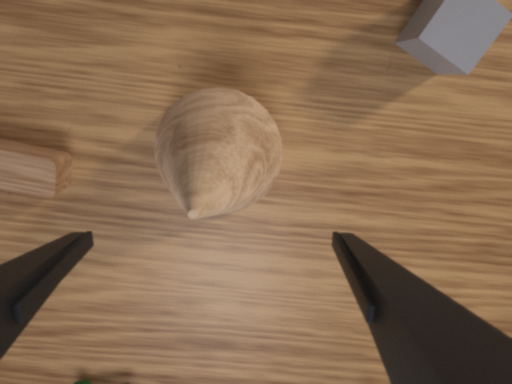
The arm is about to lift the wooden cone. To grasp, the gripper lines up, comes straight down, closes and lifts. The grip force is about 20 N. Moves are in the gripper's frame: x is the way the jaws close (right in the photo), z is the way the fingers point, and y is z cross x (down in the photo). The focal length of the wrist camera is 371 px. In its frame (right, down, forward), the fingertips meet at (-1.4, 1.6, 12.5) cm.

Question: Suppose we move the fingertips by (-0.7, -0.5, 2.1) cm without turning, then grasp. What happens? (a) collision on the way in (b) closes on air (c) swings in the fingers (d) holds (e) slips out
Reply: d
